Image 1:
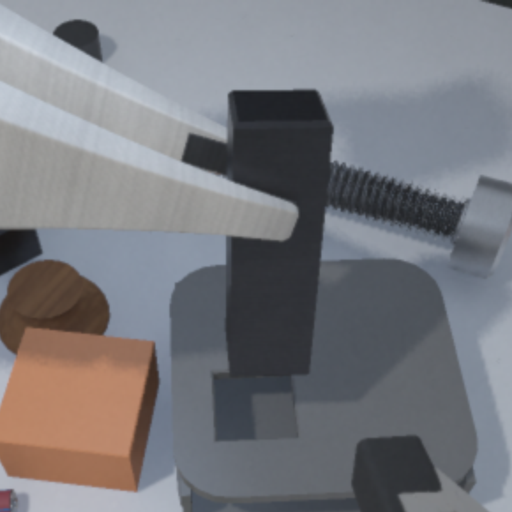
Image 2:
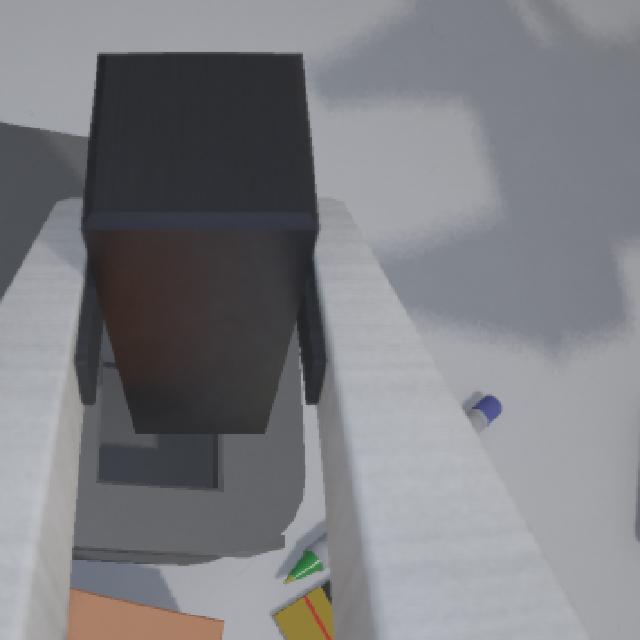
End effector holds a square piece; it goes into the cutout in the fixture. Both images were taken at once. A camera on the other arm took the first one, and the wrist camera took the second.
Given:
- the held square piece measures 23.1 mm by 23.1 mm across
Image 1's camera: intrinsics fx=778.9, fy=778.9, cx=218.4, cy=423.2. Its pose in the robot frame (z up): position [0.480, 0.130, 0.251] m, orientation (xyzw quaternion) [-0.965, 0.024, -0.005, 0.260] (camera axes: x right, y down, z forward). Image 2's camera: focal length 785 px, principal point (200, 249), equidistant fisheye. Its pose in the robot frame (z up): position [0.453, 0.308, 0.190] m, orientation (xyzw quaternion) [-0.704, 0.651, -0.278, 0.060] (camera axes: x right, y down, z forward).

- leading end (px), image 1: (265, 354)
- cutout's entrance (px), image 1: (255, 403)
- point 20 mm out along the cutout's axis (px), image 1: (257, 369)
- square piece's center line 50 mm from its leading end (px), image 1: (273, 198)
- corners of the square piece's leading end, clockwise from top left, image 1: (229, 335), (295, 334), (304, 375), (233, 377)
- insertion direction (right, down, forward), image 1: [0.00, 0.50, 0.86]
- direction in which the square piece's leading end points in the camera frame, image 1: [0.00, 0.75, 0.66]
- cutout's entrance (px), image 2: (161, 424)
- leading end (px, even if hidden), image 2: (200, 375)
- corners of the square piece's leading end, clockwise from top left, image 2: (146, 324), (254, 324), (257, 429), (142, 429)
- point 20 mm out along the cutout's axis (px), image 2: (189, 398)
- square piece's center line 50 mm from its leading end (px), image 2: (200, 241)
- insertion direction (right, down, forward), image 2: [-0.31, 0.45, 0.84]
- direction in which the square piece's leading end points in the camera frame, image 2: [0.00, 0.49, 0.87]
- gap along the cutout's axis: 27 mm
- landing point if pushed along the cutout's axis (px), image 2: (160, 414)
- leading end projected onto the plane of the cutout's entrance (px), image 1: (261, 402)

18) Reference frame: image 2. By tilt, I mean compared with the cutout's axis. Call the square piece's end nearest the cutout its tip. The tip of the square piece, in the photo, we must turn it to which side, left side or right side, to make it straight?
left

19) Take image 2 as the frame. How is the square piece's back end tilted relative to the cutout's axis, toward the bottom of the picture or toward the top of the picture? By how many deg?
up, 1.1°

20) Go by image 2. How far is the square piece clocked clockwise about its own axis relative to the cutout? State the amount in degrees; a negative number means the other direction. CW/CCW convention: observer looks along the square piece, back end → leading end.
+0.2

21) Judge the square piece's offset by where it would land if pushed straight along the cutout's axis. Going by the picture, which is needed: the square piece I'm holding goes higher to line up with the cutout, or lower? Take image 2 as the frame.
lower

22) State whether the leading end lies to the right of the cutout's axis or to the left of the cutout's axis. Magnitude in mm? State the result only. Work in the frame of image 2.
0 mm

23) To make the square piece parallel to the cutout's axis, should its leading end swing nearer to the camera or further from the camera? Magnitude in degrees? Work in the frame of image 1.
further, 18.2°

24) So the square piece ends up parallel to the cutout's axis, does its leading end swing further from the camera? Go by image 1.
yes

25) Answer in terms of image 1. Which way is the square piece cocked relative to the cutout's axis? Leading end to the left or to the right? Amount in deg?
right, 1.4°

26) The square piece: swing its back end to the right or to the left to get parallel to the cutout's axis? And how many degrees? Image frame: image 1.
right, 1.4°
